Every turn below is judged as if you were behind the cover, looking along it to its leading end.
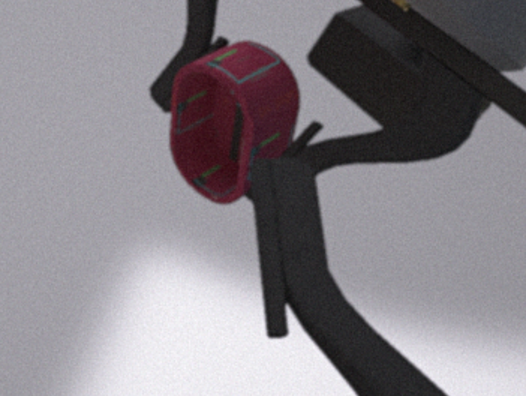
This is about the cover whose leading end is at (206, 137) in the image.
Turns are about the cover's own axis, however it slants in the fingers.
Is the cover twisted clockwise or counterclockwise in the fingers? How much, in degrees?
17° clockwise
